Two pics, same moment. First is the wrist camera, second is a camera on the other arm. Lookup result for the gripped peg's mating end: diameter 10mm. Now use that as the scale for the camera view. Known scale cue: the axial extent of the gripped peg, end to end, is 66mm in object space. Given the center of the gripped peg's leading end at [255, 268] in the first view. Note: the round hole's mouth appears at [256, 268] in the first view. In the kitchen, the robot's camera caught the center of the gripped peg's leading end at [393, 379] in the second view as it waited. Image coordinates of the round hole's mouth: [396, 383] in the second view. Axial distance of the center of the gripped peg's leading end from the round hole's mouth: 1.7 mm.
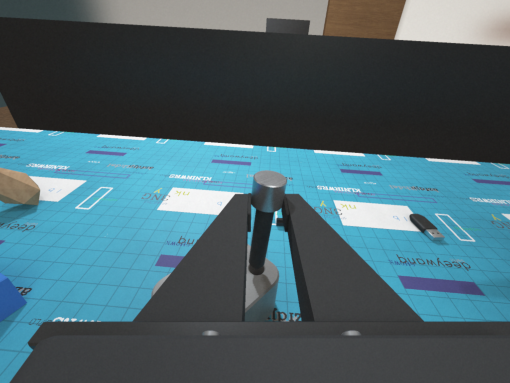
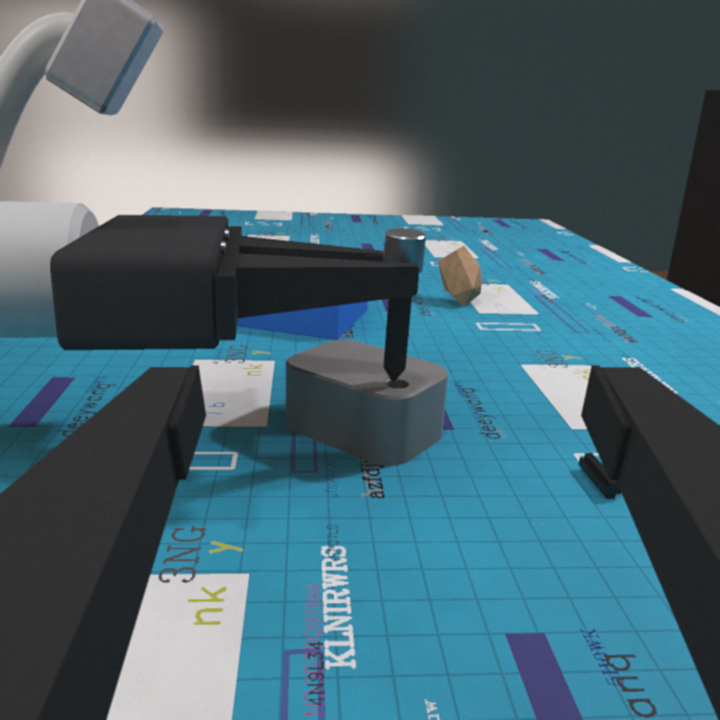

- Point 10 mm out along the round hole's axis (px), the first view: [257, 257]
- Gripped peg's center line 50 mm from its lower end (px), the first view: [266, 204]
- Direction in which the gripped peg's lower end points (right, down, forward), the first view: [-0.11, 0.85, 0.52]
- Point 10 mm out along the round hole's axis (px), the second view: [398, 362]
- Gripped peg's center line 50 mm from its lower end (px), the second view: [402, 271]
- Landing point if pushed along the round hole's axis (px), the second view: [393, 383]
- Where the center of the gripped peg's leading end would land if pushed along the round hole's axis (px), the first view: [255, 269]
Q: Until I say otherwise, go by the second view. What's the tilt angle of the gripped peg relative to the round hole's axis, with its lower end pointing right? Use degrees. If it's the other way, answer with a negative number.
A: -1
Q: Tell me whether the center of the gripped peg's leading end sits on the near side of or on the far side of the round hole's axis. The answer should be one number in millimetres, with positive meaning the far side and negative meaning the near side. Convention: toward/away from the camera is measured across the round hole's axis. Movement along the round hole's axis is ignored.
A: 0
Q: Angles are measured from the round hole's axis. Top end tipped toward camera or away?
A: toward
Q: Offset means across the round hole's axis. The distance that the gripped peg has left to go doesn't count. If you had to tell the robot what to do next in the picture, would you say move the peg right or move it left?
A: I'd say move it right.
